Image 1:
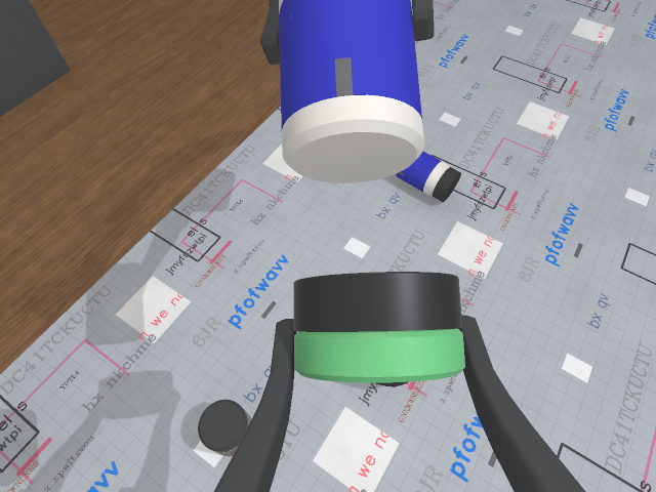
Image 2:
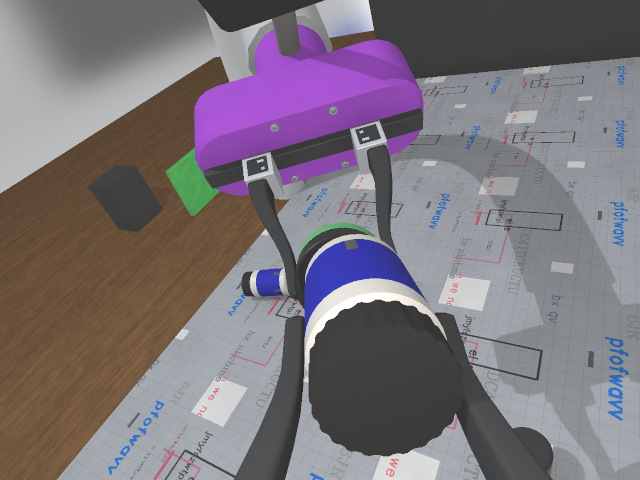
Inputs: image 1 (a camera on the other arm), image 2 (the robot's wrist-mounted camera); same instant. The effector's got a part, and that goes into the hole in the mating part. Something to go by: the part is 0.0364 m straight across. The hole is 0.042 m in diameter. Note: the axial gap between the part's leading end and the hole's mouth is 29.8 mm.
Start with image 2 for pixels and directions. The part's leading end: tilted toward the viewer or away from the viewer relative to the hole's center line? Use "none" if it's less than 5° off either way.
none

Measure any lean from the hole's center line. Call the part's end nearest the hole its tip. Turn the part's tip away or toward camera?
away

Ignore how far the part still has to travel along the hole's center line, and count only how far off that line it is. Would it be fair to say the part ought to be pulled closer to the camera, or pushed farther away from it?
pushed
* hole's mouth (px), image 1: (374, 280)
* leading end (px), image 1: (353, 161)
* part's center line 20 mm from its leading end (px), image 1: (349, 91)
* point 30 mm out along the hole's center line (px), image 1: (370, 175)
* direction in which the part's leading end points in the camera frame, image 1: [0.04, 0.98, -0.20]
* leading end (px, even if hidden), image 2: (354, 279)
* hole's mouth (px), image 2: (344, 283)
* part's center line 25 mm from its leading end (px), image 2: (363, 311)
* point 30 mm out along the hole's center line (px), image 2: (348, 313)
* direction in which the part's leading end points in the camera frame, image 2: [-0.03, -0.30, 0.95]
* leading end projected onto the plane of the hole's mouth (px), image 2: (348, 254)
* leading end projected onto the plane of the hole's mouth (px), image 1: (357, 276)

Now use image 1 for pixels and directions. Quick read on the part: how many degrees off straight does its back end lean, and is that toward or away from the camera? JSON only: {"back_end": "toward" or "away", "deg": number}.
{"back_end": "away", "deg": 2}

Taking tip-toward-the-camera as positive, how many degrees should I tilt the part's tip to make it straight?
-2 degrees
